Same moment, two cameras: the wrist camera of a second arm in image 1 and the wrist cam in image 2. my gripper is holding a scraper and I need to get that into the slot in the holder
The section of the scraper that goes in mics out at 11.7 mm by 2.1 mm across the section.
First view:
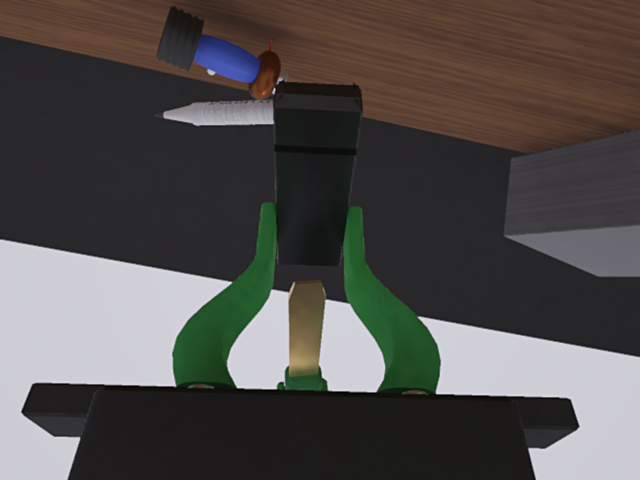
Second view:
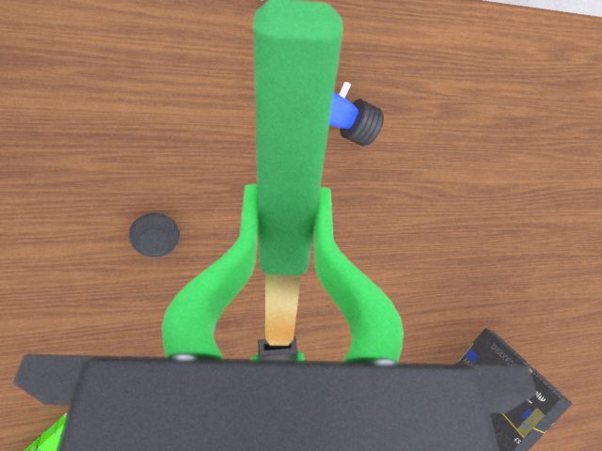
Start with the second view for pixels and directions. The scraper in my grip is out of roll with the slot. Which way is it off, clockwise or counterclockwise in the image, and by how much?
Clockwise, by 7°.
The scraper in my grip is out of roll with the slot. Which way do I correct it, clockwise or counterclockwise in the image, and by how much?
Counterclockwise, by 7°.
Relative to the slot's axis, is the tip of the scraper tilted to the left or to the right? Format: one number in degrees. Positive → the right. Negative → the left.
0
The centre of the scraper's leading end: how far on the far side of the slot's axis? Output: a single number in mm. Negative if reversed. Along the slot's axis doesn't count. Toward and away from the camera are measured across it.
-3
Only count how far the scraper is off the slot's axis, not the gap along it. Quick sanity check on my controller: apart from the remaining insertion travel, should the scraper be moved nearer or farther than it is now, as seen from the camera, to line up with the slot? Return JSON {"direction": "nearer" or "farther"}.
{"direction": "farther"}
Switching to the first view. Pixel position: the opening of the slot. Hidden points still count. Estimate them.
(309, 254)
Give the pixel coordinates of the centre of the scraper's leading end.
(307, 282)
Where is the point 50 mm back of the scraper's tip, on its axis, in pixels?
(304, 356)
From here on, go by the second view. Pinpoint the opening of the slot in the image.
(277, 346)
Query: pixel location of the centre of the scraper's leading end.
(279, 344)
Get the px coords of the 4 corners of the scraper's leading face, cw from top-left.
(270, 342), (288, 343), (288, 345), (269, 345)
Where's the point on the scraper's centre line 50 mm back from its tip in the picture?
(282, 288)
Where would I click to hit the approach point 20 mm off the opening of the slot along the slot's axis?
(279, 327)
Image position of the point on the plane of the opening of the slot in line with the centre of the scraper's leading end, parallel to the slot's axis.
(278, 352)
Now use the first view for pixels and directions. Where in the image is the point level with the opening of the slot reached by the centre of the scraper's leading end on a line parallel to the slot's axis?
(308, 262)
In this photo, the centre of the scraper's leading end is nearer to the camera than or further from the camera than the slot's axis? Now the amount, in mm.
Nearer, 3 mm
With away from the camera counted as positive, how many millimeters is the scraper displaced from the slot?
-3 mm
